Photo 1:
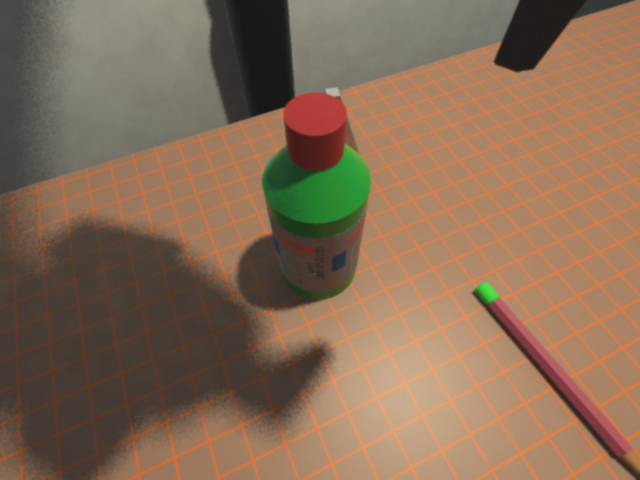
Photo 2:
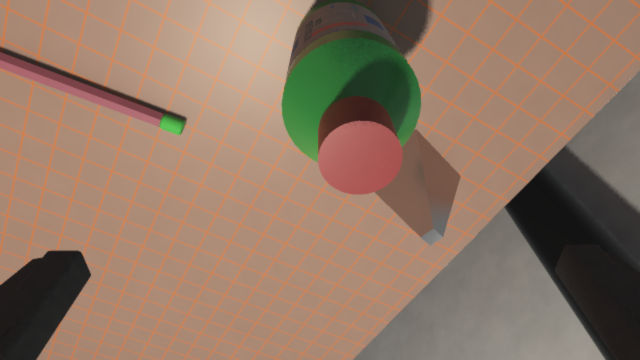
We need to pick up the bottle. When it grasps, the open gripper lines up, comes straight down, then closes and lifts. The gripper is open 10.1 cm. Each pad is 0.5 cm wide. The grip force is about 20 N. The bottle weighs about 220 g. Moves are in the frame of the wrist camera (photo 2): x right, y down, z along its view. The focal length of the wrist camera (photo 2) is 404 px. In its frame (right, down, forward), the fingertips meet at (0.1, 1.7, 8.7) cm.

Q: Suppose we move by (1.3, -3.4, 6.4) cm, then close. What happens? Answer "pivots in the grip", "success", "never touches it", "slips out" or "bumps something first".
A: success
